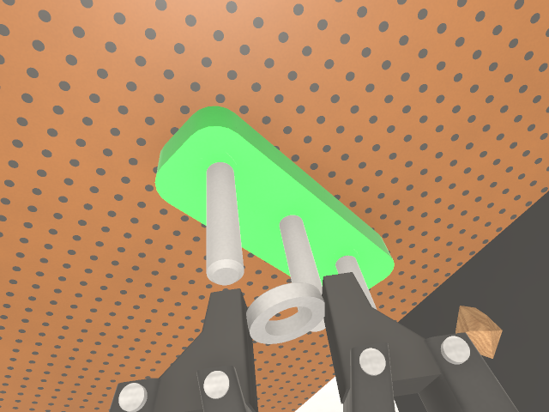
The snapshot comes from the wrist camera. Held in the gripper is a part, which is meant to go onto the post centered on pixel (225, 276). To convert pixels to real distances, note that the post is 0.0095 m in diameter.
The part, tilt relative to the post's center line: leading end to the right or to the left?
left

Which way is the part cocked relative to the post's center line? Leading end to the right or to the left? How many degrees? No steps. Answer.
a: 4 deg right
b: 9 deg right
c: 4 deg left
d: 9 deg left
d

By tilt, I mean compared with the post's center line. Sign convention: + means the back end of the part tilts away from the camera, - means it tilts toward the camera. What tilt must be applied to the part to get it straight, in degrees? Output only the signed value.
-5

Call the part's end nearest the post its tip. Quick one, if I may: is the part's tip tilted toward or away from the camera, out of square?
Toward

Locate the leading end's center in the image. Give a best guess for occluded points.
(283, 306)

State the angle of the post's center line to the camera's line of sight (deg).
49 deg

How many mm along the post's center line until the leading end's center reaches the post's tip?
11.0 mm

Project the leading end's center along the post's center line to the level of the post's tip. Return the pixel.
(276, 270)
